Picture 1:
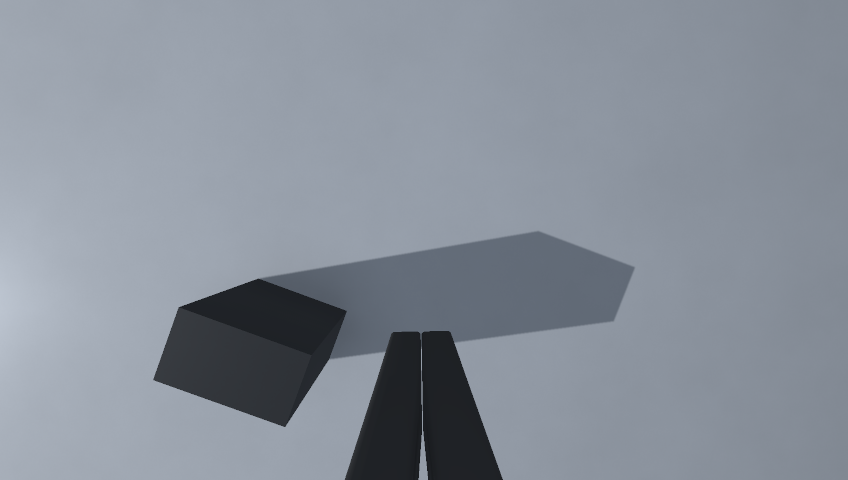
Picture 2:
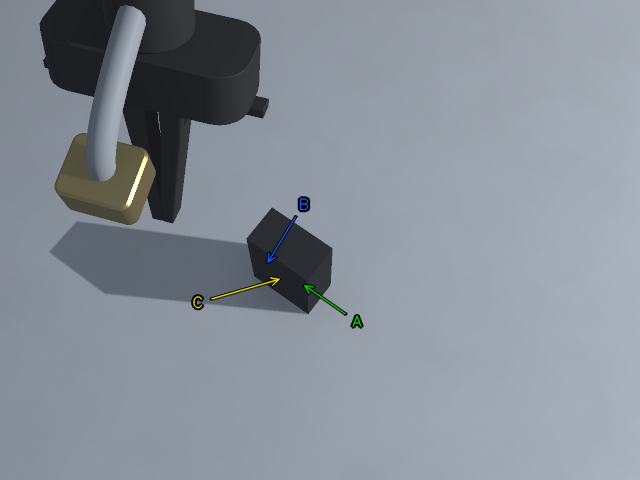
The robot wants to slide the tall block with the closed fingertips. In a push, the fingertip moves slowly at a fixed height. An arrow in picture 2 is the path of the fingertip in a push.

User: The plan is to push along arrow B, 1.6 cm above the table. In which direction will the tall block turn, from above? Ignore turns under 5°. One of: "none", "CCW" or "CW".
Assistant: CCW

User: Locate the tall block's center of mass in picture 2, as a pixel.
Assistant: (290, 263)
